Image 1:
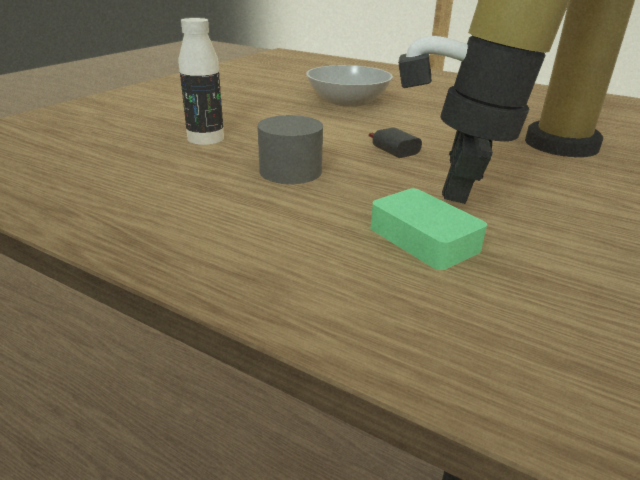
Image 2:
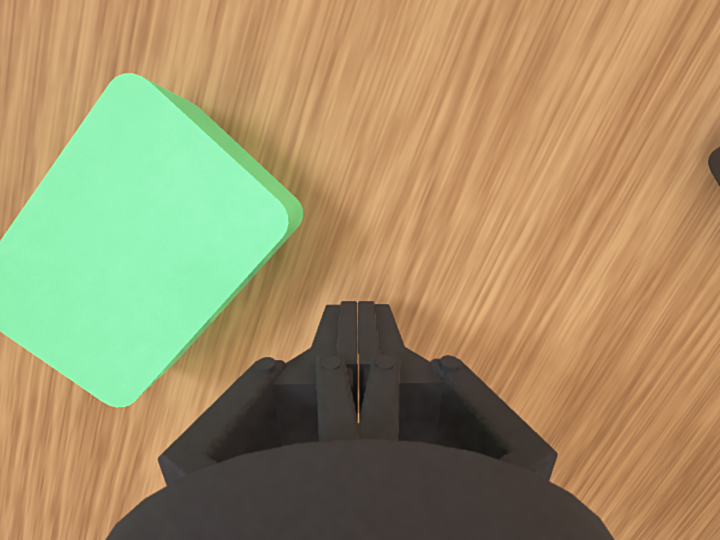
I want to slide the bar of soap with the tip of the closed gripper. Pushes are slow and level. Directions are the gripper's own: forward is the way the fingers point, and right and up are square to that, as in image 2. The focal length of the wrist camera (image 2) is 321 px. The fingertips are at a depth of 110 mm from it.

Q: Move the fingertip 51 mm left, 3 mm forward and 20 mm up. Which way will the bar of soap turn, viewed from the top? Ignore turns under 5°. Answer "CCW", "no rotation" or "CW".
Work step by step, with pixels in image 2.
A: The push goes from (357, 330) to (200, 273).
In image 2, it goes mostly left.
The center of mass is at (151, 253).
The push's line passes through the center of mass.
Pushing left, through the center of mass, slides it with almost no turn.
Answer: no rotation

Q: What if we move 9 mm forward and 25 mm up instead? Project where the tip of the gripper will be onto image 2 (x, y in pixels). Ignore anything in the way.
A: (357, 253)

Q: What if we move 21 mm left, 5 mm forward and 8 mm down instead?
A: (301, 342)

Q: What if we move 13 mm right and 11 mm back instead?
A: (399, 350)

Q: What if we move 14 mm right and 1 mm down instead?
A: (398, 333)
